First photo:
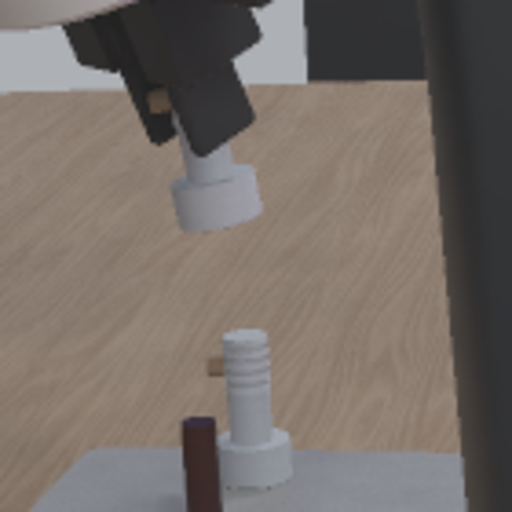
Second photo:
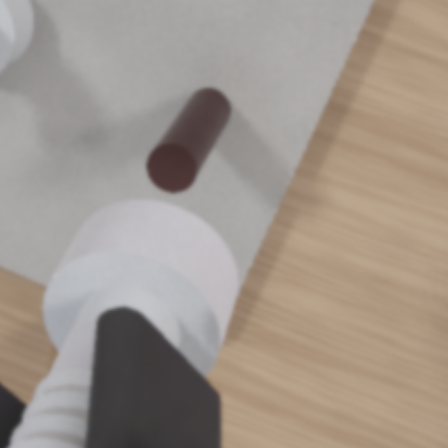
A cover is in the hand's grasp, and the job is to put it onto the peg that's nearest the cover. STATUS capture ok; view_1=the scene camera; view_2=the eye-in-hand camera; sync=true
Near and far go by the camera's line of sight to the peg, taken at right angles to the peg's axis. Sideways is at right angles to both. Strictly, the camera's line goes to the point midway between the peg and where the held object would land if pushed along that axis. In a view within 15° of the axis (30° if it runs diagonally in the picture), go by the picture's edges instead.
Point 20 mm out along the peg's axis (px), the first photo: [192, 341]
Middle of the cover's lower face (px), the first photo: [220, 219]
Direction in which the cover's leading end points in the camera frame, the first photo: [0.20, 0.95, 0.23]
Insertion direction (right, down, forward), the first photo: [0.07, 0.97, 0.23]
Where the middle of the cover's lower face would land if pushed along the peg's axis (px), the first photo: [235, 431]
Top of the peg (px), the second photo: [171, 168]
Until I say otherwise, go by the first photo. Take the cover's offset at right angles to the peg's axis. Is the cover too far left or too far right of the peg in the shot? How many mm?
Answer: Right, 8.8 mm
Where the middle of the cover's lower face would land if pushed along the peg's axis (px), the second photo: [235, 124]
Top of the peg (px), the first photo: [198, 421]
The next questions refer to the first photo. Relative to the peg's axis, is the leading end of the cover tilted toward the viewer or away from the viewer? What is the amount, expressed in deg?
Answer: 0°
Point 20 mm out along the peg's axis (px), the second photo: [140, 218]
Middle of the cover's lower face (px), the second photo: [154, 272]
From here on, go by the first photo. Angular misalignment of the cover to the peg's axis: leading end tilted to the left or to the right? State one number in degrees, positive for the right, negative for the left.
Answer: +8
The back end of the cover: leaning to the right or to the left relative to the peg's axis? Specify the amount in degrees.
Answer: 8° left
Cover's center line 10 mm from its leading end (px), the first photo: [211, 178]
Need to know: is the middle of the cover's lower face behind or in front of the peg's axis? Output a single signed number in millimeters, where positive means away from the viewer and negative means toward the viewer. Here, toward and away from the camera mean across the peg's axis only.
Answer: -9.9
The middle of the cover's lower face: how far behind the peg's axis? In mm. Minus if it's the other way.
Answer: -9.9
